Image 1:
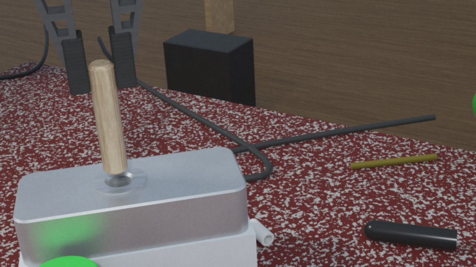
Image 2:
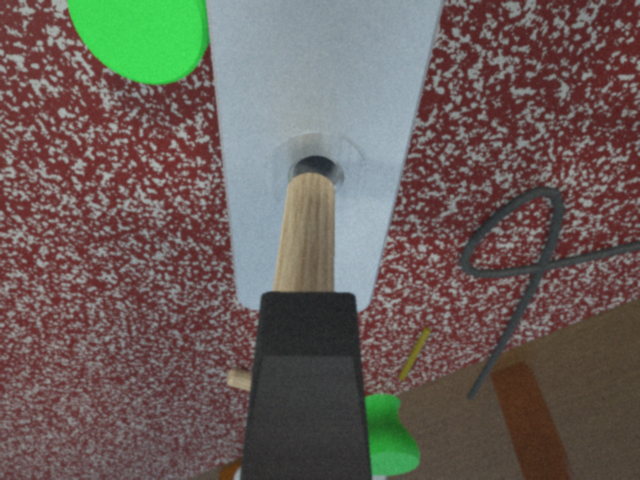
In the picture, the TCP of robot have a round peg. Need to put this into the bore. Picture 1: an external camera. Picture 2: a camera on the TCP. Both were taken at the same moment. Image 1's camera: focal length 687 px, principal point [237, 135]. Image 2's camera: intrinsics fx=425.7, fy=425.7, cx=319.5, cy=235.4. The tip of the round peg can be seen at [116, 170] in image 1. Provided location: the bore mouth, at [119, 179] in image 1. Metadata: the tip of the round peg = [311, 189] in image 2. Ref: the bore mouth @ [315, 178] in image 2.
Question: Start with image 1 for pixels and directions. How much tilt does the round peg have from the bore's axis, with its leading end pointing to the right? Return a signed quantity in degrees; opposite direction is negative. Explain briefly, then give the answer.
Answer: Leading end at [116, 170]
50 mm back along its center line: [101, 69]
If it were straight, that would be at [100, 68]
The difference has a component of 0.0 px to the right
At about 2.4 px/mm, that's 0.0 / 2.4 = 0.0 mm
Its back end leans asin(0.0 / 50) = 0° that way
Answer: 0

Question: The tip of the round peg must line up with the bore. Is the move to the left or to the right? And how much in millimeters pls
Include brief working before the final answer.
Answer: Leading end at [116, 170], bore at [119, 179]
Gap along the axis ≈ 5.8 mm
Pushed straight in, it lands at [117, 181]
Its miss has a component of 2.1 px to the left
Scale that way ≈ 2.2 px/mm
Offset = 2.1 / 2.2 = 1.0 mm
Answer: Right, 1.0 mm

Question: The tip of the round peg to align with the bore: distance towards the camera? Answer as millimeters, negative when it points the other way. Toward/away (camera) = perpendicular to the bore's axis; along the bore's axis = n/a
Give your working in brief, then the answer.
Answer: Image 1: leading end at [116, 170], bore at [119, 179]
Image 2: leading end at [311, 189], bore at [315, 178]
Let g be the gap along the axis, d the offset away from image 1's camera, and s the offset to the right in image 1
s ≈ -1.0 mm
In image 1 it looks 4.5 mm out along the axis: 0.87 g + 0.49 d = 4.5
In image 2 it looks -1.1 mm across the axis (right is positive): 1.0 d - 0.04 s = -1.1
Solving: g = 5.8 mm, d = -1.1 mm
Answer: -1.1

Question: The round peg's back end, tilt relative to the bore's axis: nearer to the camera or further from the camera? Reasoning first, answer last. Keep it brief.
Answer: If it were straight, the round peg would be seen about 62° from end-on
It's seen about 59° from end-on
Its back end leans 62 - 59 = 3° nearer to the camera, so its leading end points further from the camera
Answer: Nearer

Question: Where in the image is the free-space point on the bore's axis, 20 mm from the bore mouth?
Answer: [113, 141]

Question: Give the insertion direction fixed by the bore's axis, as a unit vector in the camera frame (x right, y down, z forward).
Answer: [0.05, 0.89, 0.45]

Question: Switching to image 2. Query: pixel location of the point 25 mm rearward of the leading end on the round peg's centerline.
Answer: [305, 267]

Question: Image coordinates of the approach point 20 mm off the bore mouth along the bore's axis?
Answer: [316, 233]

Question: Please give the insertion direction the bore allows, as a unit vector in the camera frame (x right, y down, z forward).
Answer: [-0.01, -0.68, 0.73]

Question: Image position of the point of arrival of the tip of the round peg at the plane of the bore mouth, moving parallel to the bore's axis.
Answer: [311, 174]

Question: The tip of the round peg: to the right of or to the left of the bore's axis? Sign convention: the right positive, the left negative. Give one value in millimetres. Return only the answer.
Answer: -1.1

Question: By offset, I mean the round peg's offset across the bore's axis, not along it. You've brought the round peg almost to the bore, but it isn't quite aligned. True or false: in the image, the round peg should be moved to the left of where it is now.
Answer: False
